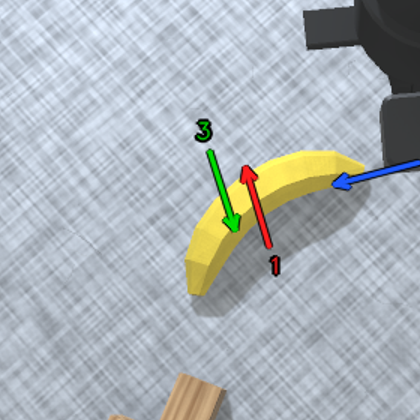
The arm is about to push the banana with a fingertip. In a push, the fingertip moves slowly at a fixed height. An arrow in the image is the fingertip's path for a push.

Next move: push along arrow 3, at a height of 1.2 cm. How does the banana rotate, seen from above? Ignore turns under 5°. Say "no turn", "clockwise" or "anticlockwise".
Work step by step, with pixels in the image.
The push goes from (209, 151) to (234, 229).
In the image, it goes mostly down.
The center of mass is at (260, 203).
The push's line passes left of the center of mass.
Pushing down, left of the center of mass, turns it counterclockwise.
Answer: anticlockwise
